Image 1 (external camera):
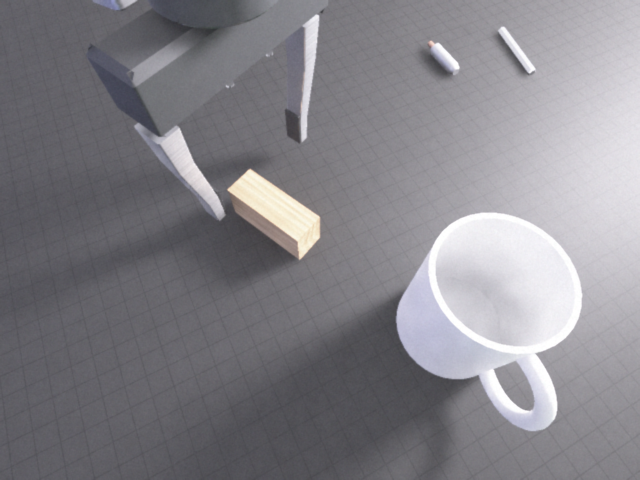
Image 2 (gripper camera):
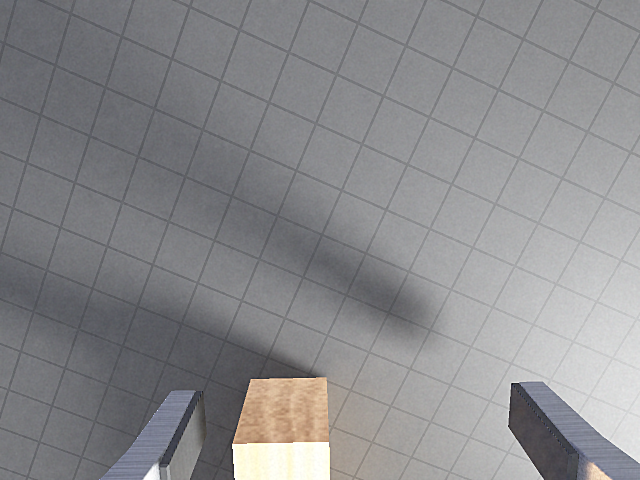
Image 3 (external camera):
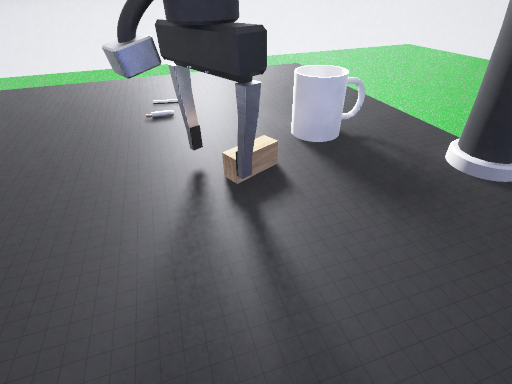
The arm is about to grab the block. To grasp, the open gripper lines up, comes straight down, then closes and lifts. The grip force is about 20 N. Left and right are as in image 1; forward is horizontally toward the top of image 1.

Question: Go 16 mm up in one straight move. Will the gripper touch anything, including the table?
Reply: No.
